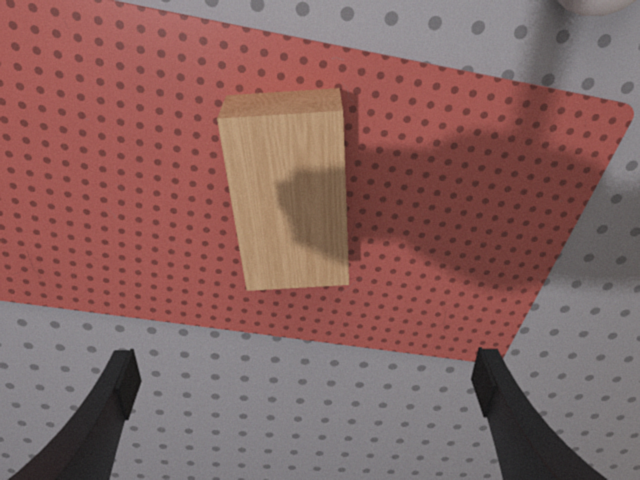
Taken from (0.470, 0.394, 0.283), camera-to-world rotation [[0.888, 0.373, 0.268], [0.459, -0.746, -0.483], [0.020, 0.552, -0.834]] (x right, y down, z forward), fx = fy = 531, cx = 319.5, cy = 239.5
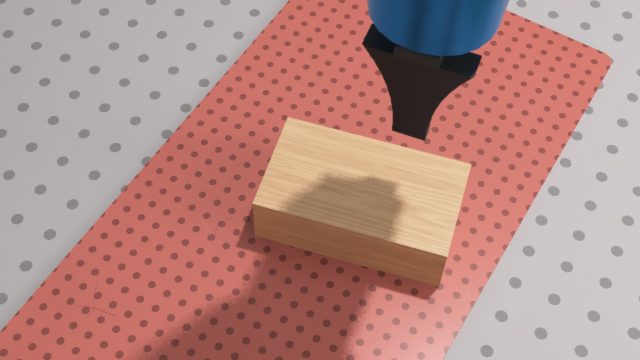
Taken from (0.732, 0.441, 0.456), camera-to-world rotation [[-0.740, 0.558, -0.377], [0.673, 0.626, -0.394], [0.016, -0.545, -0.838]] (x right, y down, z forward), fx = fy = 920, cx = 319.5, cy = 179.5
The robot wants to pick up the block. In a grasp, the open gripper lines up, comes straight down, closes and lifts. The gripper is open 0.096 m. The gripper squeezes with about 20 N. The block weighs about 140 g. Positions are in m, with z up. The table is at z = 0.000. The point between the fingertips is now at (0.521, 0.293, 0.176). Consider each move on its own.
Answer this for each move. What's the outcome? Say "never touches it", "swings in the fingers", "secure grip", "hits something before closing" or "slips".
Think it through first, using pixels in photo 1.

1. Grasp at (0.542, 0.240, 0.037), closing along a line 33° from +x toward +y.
Open fingertips: (214, 259) and (383, 243)
Their height above the table: 0.037 m
Way in: clear.
Between the pads: nothing. They close 0.002 m short of it.
Answer: never touches it

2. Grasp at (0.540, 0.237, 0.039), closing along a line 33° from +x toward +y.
Open fingertips: (209, 263) and (379, 247)
Their height above the table: 0.039 m
Way in: clear.
Between the pads: nothing. They close 0.004 m short of it.
Answer: never touches it

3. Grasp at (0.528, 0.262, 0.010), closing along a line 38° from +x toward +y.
Open fingertips: (214, 201) and (376, 173)
Their height above the table: 0.010 m
Way in: clear.
The fingers overlap it by 0.025 m from their tips.
Width at the pads: 0.062 m
Once gripped, the pads press on it about 5° from head-on.
Weight: about 140 g
Center of mass: (290, 194), 0.001 m horizontally from the middle of where it's gripped
The pads can hold that.
Answer: secure grip
